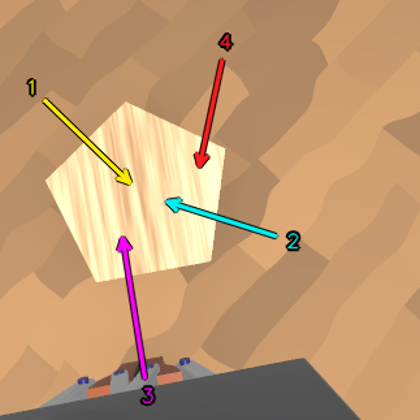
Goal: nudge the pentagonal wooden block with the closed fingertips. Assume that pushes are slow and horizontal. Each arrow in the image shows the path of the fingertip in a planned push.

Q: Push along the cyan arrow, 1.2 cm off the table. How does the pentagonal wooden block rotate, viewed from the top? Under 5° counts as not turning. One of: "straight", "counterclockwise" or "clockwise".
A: straight
